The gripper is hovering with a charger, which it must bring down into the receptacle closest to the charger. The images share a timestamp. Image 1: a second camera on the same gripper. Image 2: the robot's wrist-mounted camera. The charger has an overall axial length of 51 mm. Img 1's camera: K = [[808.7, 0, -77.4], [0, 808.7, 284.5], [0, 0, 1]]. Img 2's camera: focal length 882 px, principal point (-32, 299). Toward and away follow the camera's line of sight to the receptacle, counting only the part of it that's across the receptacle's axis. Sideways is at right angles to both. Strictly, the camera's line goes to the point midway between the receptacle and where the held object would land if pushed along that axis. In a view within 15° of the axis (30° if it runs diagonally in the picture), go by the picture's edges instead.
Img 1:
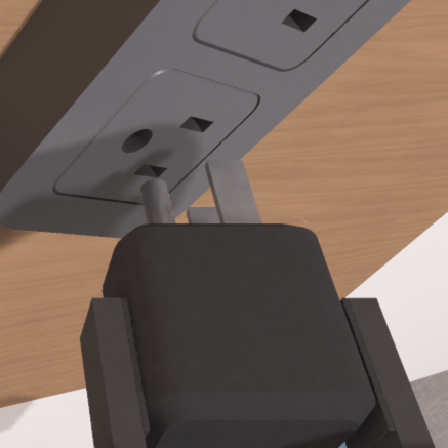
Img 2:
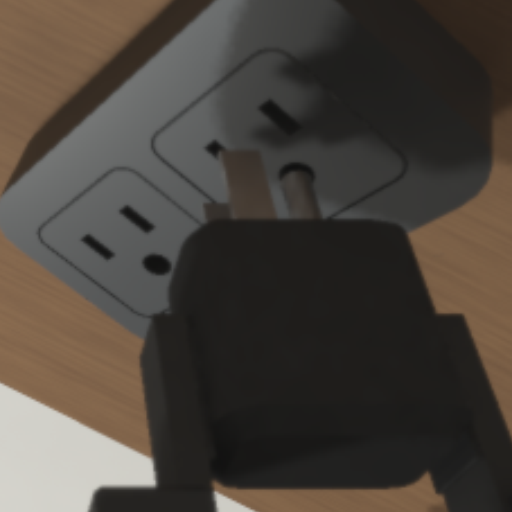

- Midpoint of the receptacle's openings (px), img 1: (156, 145)
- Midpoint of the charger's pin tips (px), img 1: (184, 185)
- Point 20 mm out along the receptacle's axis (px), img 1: (212, 227)
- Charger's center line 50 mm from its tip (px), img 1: (247, 436)
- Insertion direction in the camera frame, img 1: [-0.35, -0.80, 0.48]
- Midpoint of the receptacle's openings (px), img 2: (272, 155)
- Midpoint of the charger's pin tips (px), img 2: (259, 178)
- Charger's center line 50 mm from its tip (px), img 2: (330, 454)
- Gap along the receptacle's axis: 9 mm
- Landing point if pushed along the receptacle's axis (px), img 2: (267, 144)
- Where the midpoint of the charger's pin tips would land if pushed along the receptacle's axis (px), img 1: (160, 150)

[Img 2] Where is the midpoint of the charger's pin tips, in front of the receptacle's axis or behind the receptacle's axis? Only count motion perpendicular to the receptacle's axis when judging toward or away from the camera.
In front

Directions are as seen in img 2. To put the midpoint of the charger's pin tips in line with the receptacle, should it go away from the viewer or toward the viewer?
Away

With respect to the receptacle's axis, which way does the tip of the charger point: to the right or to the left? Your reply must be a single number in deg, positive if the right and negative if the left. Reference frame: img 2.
-20

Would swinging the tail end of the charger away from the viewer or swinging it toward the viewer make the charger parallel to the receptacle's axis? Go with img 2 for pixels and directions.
Toward

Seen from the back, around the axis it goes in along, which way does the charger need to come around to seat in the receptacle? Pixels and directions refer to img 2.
Clockwise

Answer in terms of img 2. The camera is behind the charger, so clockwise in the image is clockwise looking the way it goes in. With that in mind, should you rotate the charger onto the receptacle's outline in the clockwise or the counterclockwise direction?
Rotate it in the clockwise direction.
